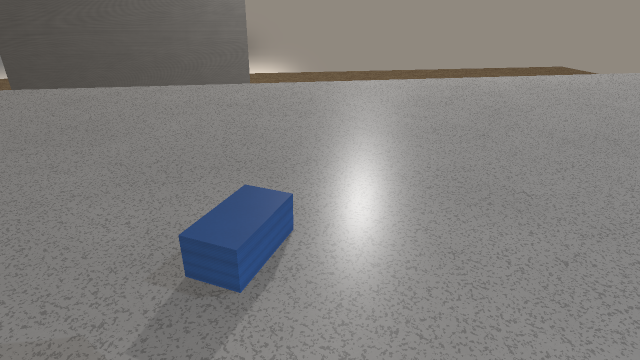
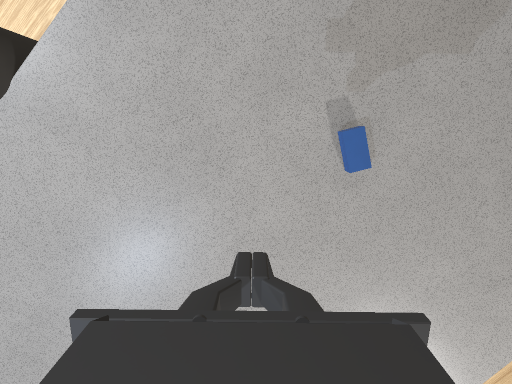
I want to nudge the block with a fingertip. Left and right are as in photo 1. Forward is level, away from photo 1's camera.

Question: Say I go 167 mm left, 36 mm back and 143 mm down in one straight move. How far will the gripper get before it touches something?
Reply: All the way
